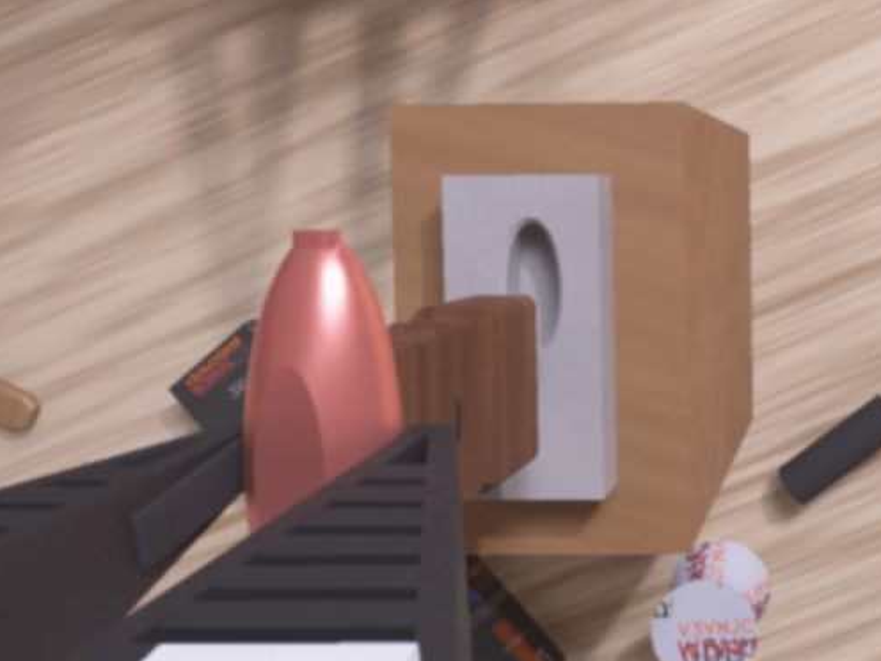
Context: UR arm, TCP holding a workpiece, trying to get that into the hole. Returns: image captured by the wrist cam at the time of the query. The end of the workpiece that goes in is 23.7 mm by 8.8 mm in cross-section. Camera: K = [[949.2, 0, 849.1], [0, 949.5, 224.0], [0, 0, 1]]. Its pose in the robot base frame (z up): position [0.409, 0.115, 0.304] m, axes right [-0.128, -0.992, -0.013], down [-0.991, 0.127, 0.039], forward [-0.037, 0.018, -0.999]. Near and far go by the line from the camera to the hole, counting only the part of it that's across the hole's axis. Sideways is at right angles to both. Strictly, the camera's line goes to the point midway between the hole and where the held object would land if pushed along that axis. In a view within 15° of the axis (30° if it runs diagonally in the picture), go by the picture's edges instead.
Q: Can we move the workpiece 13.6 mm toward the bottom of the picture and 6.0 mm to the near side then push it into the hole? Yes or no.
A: No. That move goes the wrong way. Shift the workpiece 13.6 mm toward the top of the picture and 6.0 mm to the near side. Then guide it straight in.

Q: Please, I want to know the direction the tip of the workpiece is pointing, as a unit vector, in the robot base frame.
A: [-0.01, -0.03, -1.00]

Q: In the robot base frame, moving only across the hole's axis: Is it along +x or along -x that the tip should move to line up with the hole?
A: +x

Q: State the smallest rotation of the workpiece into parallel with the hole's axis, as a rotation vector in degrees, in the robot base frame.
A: [2, -1, 0]

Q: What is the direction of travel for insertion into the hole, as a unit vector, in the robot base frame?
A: [0.00, 0.00, -1.00]
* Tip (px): (520, 370)
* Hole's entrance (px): (530, 287)
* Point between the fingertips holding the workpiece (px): (339, 447)
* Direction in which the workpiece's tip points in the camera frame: [0.05, -0.03, 1.00]
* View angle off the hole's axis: 20°
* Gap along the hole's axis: 5.0 mm
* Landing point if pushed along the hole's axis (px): (530, 365)
